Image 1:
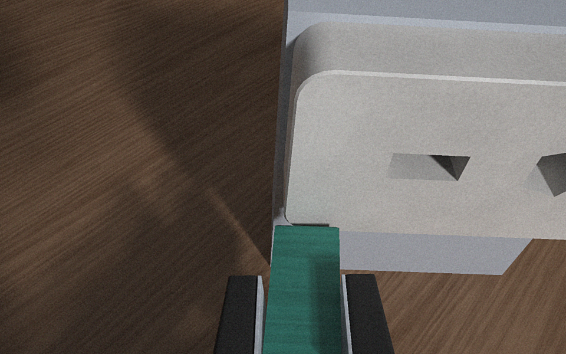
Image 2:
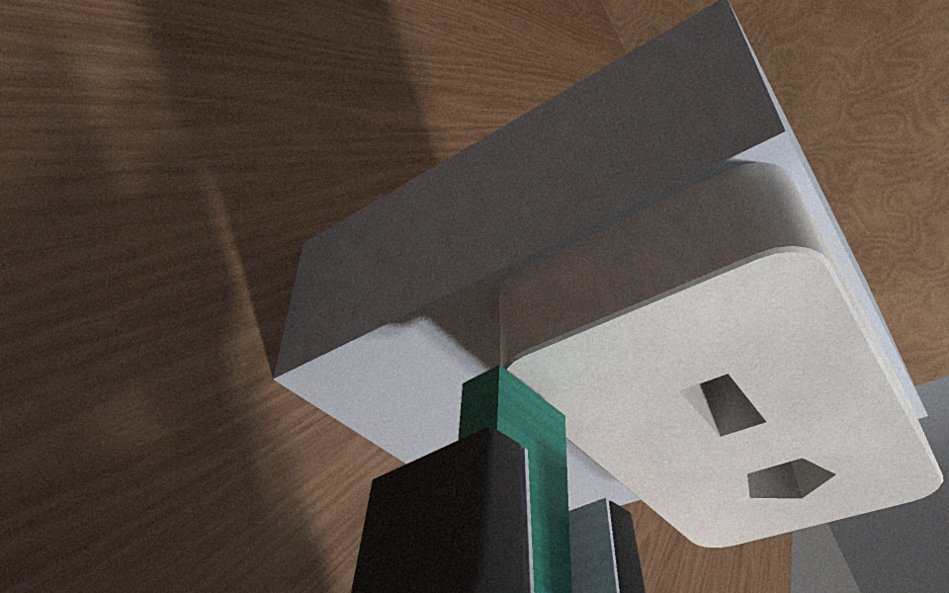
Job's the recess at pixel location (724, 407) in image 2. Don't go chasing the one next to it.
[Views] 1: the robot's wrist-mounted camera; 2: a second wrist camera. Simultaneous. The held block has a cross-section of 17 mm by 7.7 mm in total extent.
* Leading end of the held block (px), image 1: (307, 232)
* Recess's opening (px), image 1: (426, 167)
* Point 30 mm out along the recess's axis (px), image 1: (459, 284)
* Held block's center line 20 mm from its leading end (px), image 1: (304, 301)
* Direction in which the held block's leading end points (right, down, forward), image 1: [0.07, -0.75, 0.65]
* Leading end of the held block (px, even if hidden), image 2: (514, 395)
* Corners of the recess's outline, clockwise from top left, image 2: (678, 391), (728, 373), (766, 422), (720, 436)
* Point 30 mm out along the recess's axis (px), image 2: (768, 583)
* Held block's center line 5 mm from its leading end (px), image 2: (514, 421)
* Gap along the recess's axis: 1.7 mm
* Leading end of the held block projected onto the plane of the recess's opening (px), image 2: (514, 387)
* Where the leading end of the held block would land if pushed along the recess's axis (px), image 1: (306, 227)
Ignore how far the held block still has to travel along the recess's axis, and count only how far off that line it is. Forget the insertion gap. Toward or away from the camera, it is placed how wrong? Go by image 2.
Too much toward the camera
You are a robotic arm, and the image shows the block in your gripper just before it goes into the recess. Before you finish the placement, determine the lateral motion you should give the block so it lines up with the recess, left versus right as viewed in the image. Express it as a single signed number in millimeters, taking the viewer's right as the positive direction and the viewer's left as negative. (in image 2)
+33.8 mm
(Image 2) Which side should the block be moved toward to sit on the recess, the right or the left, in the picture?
right
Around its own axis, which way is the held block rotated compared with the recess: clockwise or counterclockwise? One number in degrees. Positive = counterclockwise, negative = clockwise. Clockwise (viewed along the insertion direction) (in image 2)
6
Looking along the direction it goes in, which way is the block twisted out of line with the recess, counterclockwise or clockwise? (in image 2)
It's twisted 6° counterclockwise out of line.
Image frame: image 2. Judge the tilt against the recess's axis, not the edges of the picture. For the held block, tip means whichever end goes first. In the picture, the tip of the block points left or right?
right
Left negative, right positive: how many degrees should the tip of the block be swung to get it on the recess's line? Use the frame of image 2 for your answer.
-2°
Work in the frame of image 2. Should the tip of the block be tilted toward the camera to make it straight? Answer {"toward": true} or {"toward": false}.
{"toward": true}
